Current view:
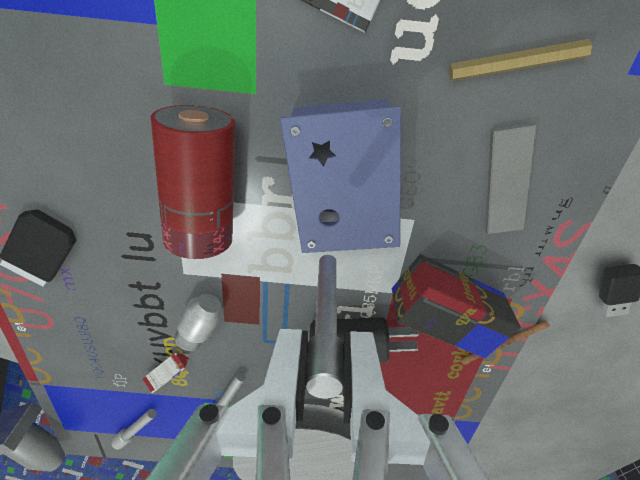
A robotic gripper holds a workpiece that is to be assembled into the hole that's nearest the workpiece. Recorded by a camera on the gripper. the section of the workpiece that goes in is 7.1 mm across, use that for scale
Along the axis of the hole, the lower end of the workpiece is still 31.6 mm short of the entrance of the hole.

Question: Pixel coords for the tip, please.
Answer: [327, 261]
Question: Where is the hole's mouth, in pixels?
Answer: [329, 218]
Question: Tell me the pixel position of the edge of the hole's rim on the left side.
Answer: [319, 218]
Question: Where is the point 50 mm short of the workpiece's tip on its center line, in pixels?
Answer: [325, 364]
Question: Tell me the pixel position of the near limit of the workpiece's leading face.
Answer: [328, 254]
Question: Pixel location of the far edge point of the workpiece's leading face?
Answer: [327, 268]
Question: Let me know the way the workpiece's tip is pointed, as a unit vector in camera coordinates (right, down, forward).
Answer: [0.03, -0.57, 0.82]
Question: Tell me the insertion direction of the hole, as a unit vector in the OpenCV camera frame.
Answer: [0.04, -0.57, 0.82]
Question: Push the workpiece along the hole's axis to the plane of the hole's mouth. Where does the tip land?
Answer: [329, 220]
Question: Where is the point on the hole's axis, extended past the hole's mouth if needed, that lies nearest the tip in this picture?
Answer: [327, 260]
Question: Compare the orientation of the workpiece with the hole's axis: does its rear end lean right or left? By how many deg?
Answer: 0°
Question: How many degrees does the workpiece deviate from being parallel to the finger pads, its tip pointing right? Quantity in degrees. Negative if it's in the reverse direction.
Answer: 0
